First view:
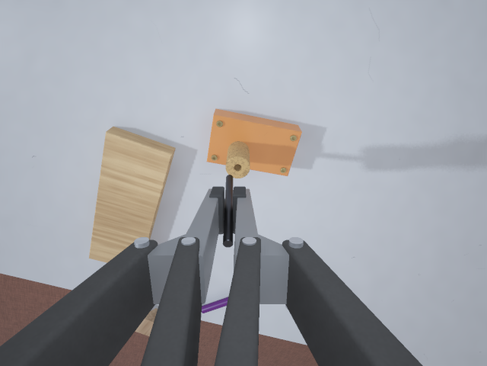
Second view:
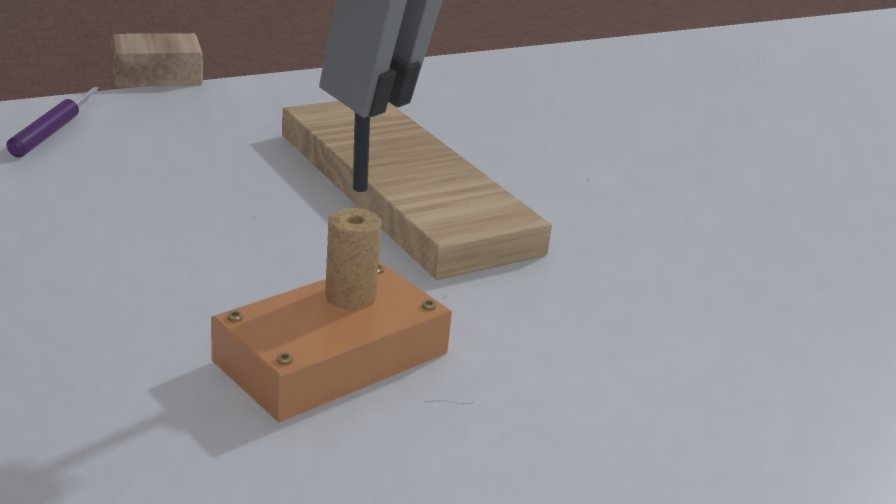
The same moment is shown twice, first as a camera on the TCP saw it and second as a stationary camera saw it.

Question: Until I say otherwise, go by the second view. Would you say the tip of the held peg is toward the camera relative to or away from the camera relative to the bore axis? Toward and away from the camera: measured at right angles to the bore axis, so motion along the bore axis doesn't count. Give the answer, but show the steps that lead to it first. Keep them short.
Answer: The second view: tip at [360, 189], bore at [355, 219]
The first view: tip at [229, 177], bore at [237, 168]
Let g be the gap along the axis, d the offset away from the second view's camera, and s the offset to the right in the second view
s ≈ 1.1 mm
In the second view it looks 9.7 mm out along the axis: 0.89 g + 0.46 d = 9.7
In the first view it looks -5.2 mm across the axis (right is positive): -0.73 d - 0.68 s = -5.2
Solving: g = 7.7 mm, d = 6.1 mm
Answer: away
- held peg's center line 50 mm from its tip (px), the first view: [228, 226]
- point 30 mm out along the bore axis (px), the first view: [236, 191]
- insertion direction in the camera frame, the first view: [0.00, -0.50, 0.86]
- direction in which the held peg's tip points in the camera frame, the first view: [-0.03, -0.51, 0.86]
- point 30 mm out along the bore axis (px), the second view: [360, 131]
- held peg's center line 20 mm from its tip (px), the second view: [361, 131]
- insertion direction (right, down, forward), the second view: [-0.09, 0.87, 0.49]
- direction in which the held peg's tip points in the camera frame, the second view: [-0.07, 0.86, 0.51]
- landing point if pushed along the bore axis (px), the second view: [358, 210]
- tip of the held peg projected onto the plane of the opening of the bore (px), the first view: [230, 172]

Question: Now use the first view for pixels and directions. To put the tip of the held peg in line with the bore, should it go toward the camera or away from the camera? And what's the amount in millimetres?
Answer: toward, 3.5 mm

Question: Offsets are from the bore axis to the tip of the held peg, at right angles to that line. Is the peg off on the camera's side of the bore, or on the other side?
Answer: the other side
